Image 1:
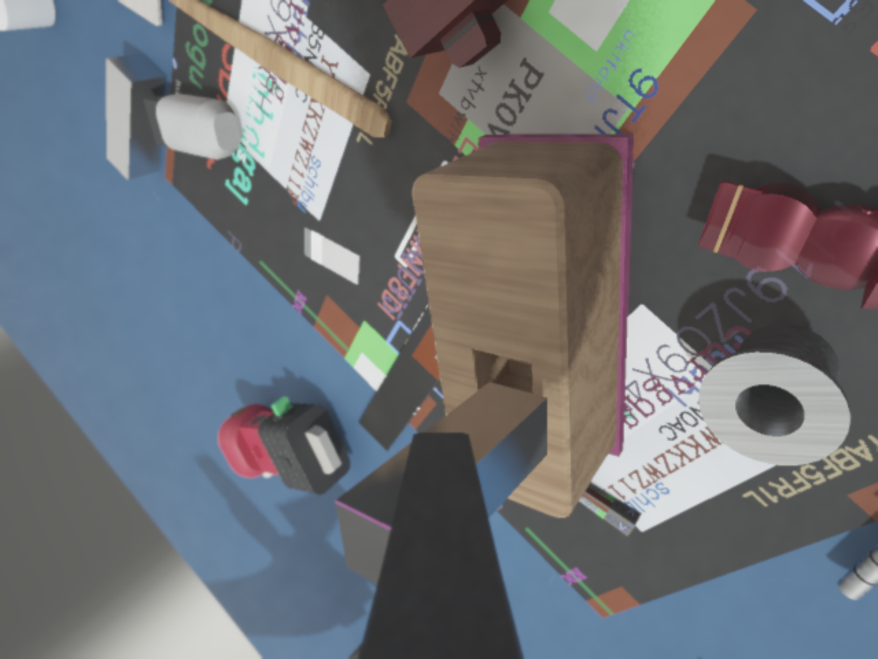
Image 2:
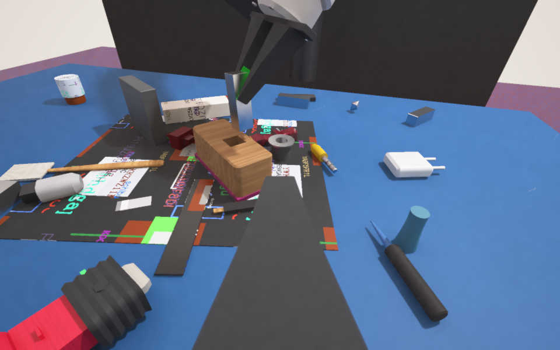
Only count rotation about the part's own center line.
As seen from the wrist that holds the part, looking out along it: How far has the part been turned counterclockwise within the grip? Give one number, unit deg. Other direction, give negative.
10
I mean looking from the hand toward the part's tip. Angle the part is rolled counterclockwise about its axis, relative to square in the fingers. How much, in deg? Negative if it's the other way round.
10
